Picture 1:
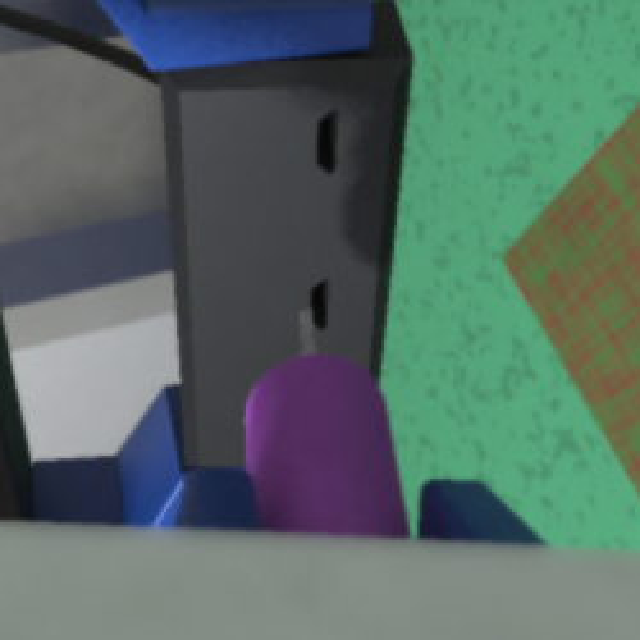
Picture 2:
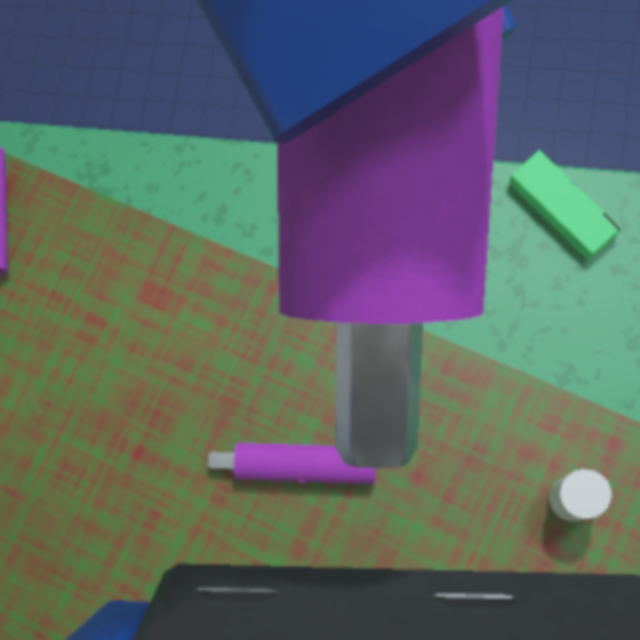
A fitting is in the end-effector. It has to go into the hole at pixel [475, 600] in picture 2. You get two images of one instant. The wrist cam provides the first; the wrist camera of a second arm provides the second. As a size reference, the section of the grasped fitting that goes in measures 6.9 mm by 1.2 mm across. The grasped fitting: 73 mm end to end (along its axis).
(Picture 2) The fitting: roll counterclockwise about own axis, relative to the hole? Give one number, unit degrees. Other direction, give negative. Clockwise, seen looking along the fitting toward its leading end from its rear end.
+3
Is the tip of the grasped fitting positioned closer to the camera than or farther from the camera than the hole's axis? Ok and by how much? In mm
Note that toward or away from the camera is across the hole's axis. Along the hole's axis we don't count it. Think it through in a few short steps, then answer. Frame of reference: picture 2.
Picture 2: leading end at (376, 465), hole at (475, 600)
Picture 1: leading end at (305, 324), hole at (319, 306)
Let g be the gap along the axis, d the offset away from picture 2's camera, and s the offset to the right in picture 2
s ≈ -9.3 mm
In picture 2 it looks 10.1 mm out along the axis: 0.89 g + 0.46 d + 0.03 s = 10.1
In picture 1 it looks -1.6 mm across the axis (right is positive): 0.97 d - 0.26 s = -1.6
Solving: g = 13.8 mm, d = -4.1 mm
Answer: closer, 4.1 mm
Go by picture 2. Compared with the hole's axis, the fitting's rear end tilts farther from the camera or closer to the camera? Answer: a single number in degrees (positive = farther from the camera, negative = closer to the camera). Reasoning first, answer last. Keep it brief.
If it were straight, the fitting would be seen about 71° from end-on
It's seen about 71° from end-on
Its rear end leans 71 - 71 = 0°
Answer: 0
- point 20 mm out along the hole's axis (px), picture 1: (336, 436)
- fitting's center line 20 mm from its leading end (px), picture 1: (322, 482)
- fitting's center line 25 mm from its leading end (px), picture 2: (385, 146)
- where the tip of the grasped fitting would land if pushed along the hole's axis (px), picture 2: (371, 613)
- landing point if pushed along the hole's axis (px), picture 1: (296, 240)
